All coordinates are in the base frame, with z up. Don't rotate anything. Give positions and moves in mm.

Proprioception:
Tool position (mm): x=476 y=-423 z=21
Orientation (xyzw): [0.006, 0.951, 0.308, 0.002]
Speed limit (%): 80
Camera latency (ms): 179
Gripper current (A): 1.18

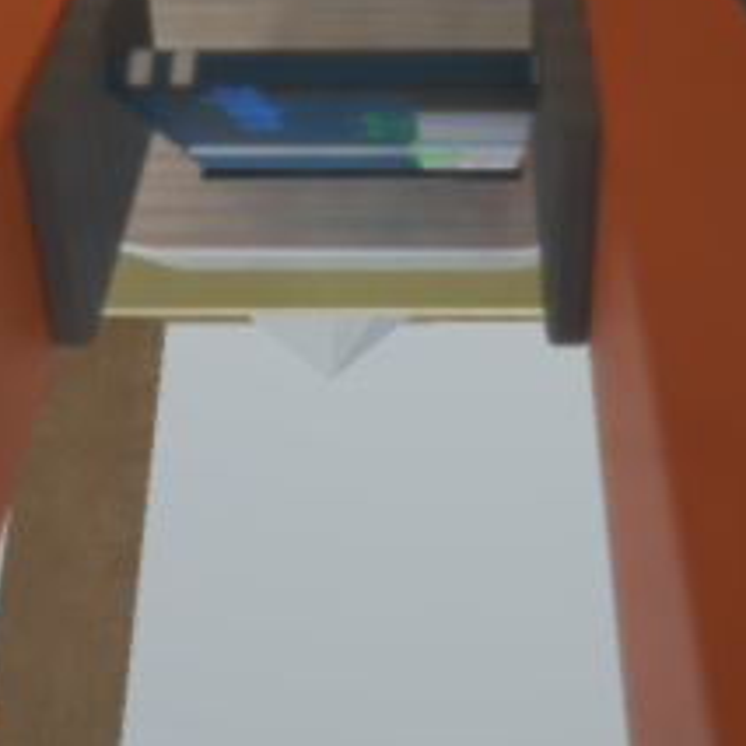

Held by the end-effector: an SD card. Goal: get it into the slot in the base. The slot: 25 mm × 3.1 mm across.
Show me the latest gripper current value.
1.18 A
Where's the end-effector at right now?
x=476 y=-423 z=21
